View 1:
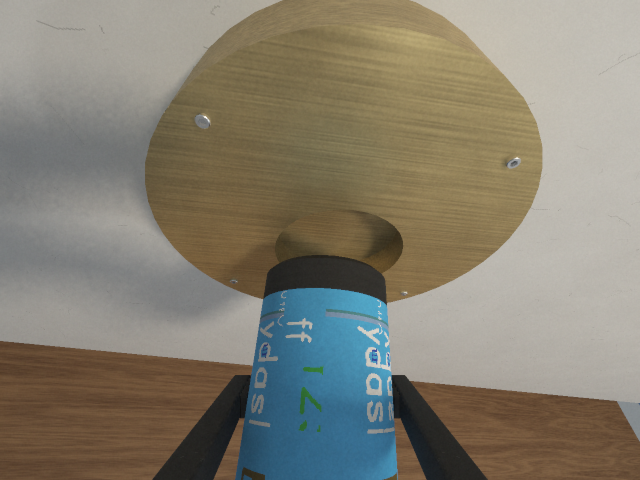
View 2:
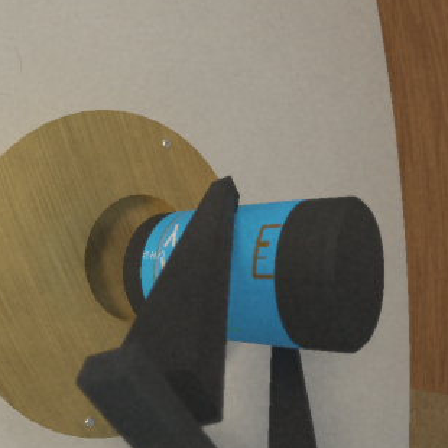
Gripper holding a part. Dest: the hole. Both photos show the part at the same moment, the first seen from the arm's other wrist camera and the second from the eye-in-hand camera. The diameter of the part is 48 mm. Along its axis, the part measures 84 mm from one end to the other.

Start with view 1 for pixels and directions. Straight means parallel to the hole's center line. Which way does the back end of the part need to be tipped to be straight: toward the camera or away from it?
The back end needs to be tipped toward the camera.
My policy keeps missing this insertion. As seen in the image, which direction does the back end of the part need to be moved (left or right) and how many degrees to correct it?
Right, 4 degrees
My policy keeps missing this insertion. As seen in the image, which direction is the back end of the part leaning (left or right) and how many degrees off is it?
Left, 4 degrees
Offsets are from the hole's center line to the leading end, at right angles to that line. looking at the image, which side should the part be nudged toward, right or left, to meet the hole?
right
